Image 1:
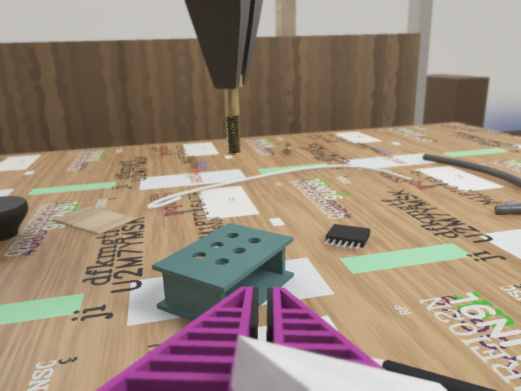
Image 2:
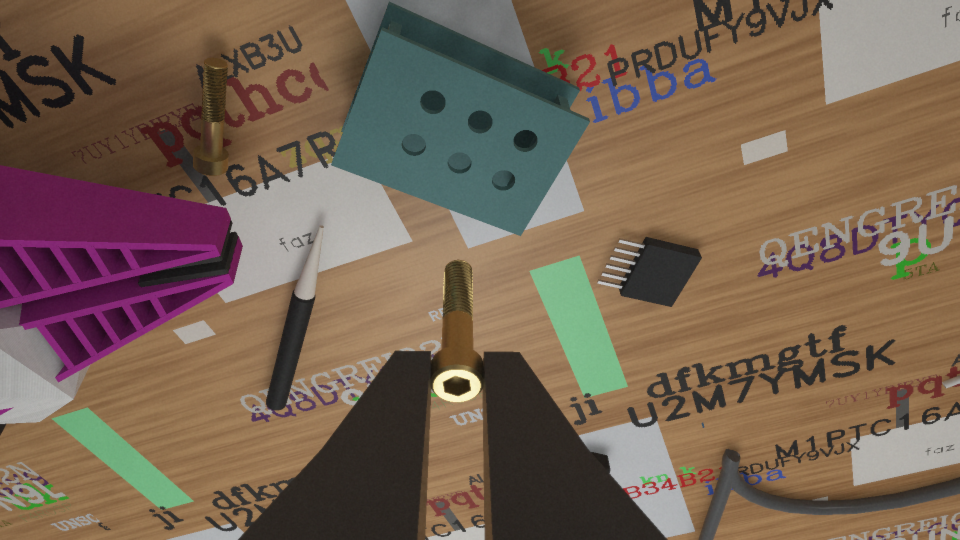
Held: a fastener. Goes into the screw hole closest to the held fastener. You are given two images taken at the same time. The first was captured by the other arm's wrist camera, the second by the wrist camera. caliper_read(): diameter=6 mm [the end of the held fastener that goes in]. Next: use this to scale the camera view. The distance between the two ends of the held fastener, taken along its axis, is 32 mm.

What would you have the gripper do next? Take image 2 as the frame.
It's lined up and straight, so push it straight in.
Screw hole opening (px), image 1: (239, 250)
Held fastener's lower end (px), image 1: (234, 153)
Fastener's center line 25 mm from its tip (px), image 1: (231, 92)
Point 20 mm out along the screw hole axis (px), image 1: (237, 208)
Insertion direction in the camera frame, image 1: [0.03, 0.95, 0.31]
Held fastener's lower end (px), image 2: (458, 270)
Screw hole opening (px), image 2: (459, 163)
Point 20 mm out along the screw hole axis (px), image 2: (459, 204)
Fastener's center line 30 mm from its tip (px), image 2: (457, 376)
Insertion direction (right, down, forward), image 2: [-0.02, -0.62, 0.79]
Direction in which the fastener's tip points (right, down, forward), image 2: [-0.02, -0.62, 0.79]
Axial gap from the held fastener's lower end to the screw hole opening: 45 mm
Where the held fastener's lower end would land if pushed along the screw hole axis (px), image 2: (459, 163)
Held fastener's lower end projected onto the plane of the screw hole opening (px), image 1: (239, 250)
